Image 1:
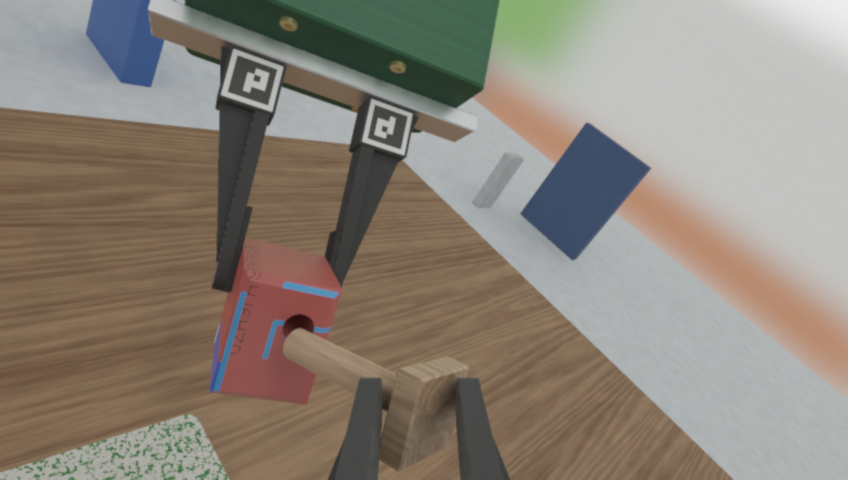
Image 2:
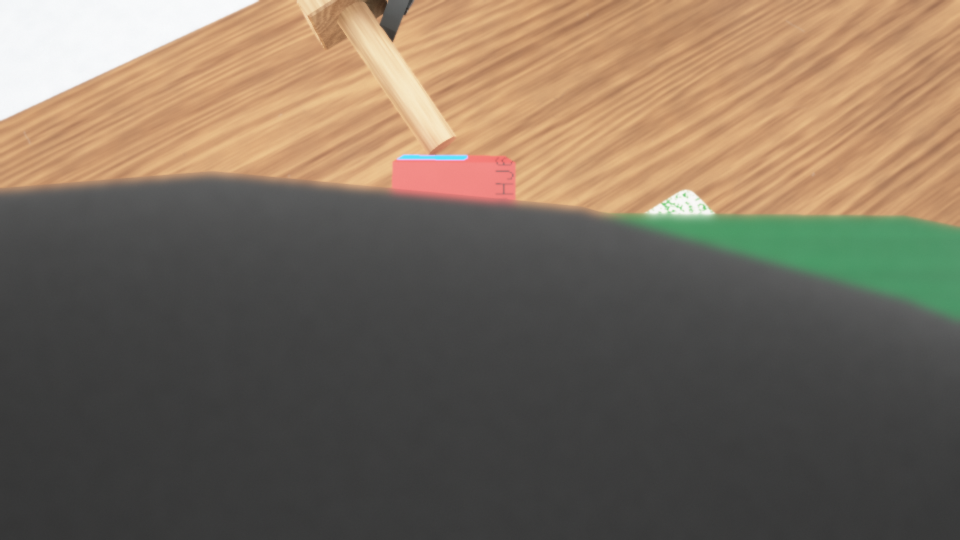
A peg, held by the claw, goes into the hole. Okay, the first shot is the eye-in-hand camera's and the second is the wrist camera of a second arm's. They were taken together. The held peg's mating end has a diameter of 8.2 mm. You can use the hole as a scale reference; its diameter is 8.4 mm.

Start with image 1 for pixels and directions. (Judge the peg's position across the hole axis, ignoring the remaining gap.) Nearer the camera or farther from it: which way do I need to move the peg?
Nearer the camera.
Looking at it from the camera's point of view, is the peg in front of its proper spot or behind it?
behind
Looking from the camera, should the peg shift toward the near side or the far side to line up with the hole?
Near side
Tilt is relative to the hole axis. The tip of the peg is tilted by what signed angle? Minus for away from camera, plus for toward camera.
+12°
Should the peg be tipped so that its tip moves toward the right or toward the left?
Its tip should move toward the right.
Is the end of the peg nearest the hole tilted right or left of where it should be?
left
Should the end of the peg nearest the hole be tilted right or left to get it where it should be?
right
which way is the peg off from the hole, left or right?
left
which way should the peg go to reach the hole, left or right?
right
